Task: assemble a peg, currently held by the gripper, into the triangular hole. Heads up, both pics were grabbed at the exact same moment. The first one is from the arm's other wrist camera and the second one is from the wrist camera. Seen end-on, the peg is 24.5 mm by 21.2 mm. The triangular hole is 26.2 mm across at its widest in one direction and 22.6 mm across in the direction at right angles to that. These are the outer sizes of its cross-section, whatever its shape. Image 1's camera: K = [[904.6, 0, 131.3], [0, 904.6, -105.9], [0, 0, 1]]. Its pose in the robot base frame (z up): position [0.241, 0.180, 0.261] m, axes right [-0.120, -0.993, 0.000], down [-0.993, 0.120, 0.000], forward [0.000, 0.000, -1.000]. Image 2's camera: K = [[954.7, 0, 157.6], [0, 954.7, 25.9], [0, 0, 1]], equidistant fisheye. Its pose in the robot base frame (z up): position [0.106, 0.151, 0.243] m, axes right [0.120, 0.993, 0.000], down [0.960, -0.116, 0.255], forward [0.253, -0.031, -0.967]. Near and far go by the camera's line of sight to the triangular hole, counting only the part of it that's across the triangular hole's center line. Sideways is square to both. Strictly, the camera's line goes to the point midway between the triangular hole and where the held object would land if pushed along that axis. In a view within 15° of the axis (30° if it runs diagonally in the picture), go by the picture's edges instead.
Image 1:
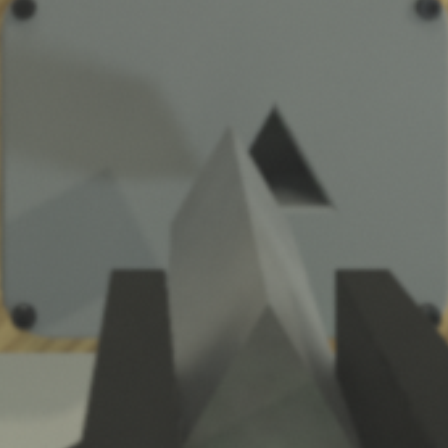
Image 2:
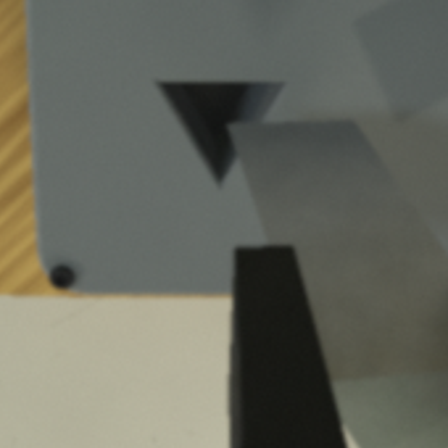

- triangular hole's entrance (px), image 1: (273, 174)
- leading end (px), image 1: (229, 190)
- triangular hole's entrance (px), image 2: (223, 117)
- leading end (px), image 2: (289, 156)
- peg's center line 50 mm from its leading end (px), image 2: (351, 287)
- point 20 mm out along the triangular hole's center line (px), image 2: (230, 154)
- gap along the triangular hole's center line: 17 mm
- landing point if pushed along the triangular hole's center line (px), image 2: (278, 125)
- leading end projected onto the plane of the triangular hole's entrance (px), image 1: (221, 166)
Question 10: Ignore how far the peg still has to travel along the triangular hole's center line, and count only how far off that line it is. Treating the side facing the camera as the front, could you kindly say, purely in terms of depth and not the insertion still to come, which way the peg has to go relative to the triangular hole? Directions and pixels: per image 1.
Toward the back
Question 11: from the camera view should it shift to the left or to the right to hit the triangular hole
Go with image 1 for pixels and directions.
to the right
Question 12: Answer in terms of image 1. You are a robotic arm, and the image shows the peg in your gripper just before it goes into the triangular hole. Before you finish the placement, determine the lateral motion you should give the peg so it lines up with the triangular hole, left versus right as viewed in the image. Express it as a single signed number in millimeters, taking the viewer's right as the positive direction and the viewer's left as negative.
+10 mm
